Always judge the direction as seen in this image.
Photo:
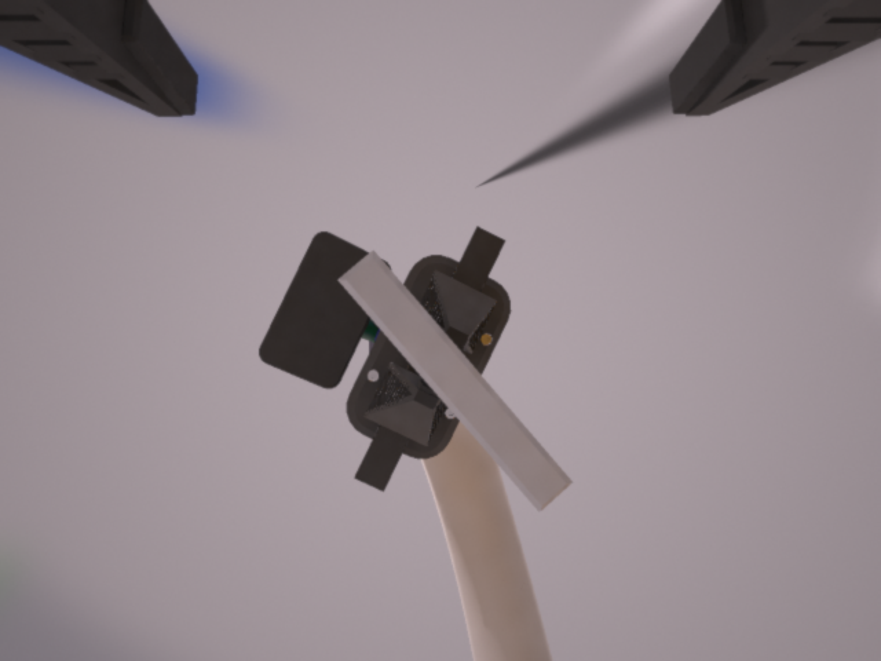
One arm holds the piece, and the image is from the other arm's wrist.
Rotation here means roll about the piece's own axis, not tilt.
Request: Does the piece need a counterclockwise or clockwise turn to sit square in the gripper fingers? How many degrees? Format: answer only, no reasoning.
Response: counterclockwise, 23°
